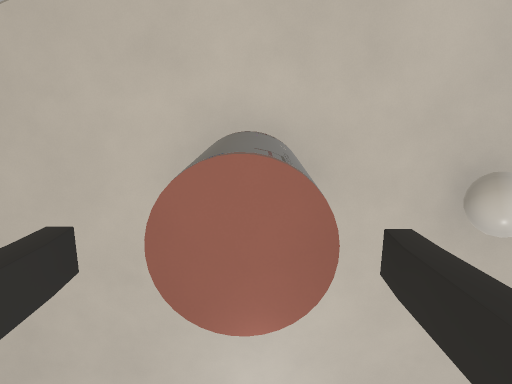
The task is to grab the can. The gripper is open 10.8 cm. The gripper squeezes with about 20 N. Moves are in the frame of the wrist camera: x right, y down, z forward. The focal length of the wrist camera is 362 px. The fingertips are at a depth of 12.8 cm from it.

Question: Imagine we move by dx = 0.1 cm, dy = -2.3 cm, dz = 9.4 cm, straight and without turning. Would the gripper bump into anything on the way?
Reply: No
